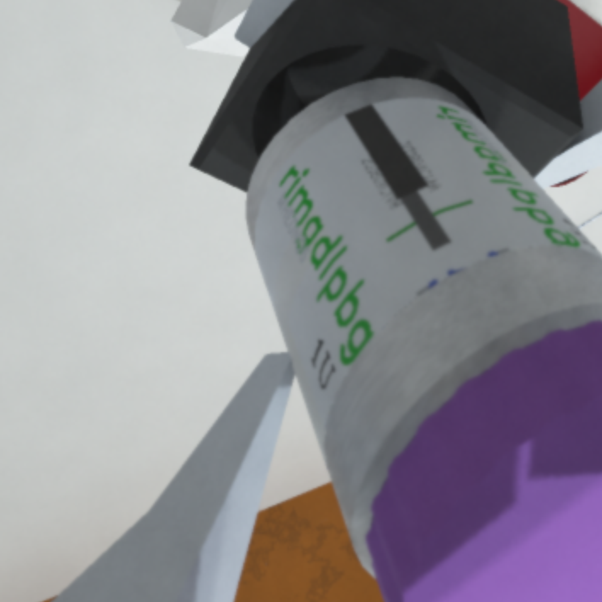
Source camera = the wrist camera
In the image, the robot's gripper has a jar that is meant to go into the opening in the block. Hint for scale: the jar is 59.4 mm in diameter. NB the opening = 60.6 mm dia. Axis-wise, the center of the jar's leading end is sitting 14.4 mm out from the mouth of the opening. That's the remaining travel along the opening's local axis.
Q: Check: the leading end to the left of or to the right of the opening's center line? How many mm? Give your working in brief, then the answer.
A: Leading end at (371, 184), opening at (372, 144)
Gap along the axis ≈ 14.4 mm
Pushed straight in, it lands at (380, 145)
Its miss has a component of 7.9 px right
Scale that way ≈ 3.94 px/mm
Offset = 7.9 / 3.94 = 2.0 mm
So: 2.0 mm right
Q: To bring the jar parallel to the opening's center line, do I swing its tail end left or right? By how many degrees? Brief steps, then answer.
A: Leading end at (371, 184)
50 mm back along its center line: (456, 327)
If it were straight, that would be at (331, 368)
The difference has a component of 113.3 px right
At about 5.31 px/mm, that's 113.3 / 5.31 = 21.3 mm
Its tail end leans asin(21.3 / 50) = 25° that way, so its leading end points left
So: 25° left
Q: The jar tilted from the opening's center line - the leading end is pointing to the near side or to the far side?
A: far side
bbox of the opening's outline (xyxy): [252, 45, 490, 228]
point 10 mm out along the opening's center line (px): (366, 170)
